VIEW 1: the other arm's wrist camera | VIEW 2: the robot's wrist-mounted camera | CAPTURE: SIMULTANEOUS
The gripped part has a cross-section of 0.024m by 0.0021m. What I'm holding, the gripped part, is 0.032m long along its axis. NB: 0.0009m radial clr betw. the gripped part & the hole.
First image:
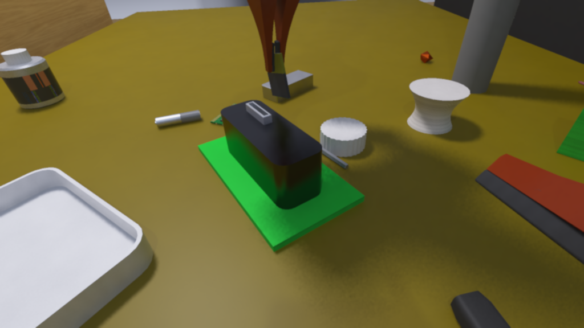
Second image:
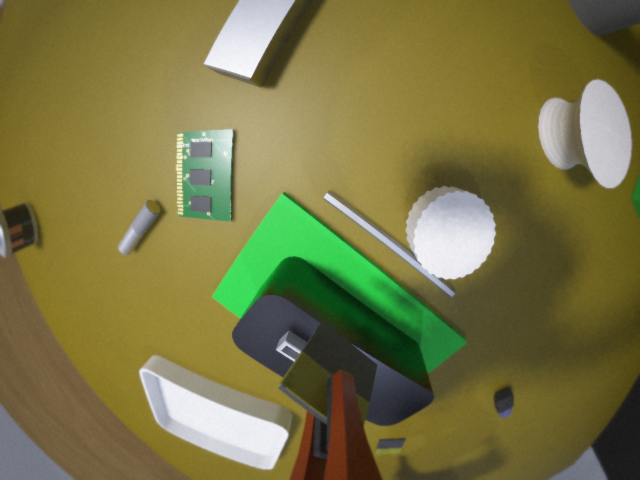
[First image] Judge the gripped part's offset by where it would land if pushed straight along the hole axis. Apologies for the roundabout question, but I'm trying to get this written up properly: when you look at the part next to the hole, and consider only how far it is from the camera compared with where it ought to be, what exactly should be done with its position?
Move it closer to the camera
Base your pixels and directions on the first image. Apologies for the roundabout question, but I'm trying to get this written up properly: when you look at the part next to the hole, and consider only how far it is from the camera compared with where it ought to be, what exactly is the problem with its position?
It's too far from the camera
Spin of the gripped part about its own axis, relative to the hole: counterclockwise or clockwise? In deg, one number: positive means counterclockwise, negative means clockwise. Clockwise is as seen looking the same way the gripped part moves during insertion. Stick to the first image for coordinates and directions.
1
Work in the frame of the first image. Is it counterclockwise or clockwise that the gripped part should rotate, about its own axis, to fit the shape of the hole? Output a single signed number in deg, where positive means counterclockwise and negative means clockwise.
-1
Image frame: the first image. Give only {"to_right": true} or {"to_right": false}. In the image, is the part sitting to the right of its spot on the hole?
{"to_right": true}
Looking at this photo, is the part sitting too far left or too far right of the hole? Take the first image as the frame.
It's sitting too far right.
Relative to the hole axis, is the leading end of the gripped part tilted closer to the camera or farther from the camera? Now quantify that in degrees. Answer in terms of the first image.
Closer, 11°
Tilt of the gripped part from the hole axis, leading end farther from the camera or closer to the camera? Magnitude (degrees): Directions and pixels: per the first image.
Closer, 11°
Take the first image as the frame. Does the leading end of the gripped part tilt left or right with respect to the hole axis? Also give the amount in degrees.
Right, 7°
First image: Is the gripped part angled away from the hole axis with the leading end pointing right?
Yes
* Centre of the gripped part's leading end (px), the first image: [281, 96]
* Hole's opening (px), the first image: [258, 108]
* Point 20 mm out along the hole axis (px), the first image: [254, 83]
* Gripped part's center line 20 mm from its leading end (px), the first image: [275, 70]
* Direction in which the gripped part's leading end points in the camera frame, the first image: [0.19, 0.87, 0.45]
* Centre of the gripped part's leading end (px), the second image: [349, 344]
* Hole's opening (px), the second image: [311, 365]
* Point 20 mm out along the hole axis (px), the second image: [303, 407]
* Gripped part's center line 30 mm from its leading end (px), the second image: [321, 410]
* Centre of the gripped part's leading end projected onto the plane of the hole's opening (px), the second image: [349, 336]
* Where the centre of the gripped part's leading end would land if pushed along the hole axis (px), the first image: [281, 101]
